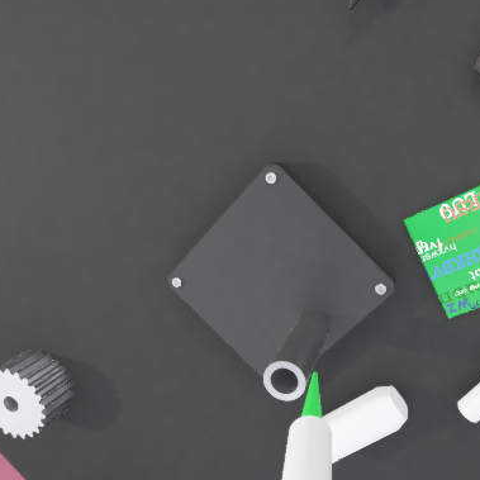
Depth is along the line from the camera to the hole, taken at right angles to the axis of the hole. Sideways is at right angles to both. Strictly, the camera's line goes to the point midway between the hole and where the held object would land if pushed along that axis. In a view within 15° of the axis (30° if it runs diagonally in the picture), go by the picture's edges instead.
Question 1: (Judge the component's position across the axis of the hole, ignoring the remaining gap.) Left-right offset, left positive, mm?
-8.2 mm
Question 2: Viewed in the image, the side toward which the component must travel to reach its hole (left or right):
Left
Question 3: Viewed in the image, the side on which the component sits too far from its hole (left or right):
Right
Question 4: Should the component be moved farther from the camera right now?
Yes
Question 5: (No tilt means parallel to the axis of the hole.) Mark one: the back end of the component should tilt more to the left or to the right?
left
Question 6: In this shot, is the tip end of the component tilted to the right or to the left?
It's tilted to the left.
